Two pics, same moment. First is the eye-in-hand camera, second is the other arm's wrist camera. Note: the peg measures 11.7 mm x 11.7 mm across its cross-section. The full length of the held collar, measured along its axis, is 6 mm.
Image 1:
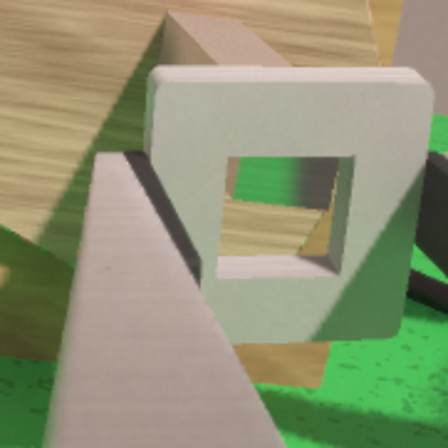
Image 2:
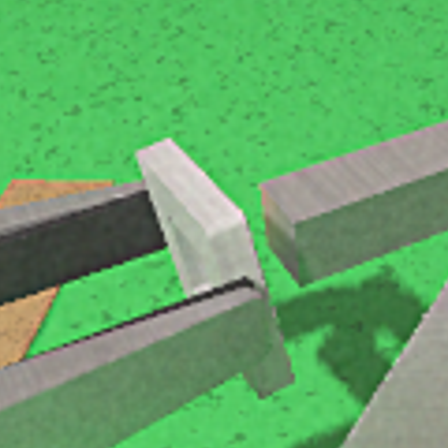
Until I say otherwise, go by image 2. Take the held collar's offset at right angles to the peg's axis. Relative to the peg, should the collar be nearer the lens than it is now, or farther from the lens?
Nearer
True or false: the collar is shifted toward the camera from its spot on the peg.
False
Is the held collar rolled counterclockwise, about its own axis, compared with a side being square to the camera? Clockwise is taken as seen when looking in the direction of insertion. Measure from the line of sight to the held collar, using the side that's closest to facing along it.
No
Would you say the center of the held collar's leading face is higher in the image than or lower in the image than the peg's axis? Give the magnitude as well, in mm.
0.6 mm lower
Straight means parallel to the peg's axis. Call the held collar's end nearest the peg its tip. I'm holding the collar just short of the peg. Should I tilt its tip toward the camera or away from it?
Away from the camera.
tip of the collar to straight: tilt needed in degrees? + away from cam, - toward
+3°
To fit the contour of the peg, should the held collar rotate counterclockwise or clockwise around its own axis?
Clockwise
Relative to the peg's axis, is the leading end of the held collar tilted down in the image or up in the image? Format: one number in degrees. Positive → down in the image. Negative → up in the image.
-5
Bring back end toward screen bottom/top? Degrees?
Toward screen top, 5°
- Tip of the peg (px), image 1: (291, 156)
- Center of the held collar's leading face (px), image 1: (274, 197)
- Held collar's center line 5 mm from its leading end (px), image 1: (284, 216)
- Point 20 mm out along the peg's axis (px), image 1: (339, 209)
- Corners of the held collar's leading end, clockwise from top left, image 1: (147, 64), (419, 66), (384, 315), (129, 321)
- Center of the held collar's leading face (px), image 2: (231, 256)
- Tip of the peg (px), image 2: (279, 235)
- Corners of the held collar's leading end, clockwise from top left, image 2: (168, 134), (246, 213), (298, 385), (220, 290)
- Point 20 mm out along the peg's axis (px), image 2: (146, 283)
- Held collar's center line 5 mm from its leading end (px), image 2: (200, 271)
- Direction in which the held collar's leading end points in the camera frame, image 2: [0.83, -0.39, 0.40]
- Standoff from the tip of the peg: 6.7 mm
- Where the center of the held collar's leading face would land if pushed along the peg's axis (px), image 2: (273, 241)
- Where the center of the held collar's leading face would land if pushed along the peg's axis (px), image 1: (260, 180)
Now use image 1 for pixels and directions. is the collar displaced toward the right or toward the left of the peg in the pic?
toward the left
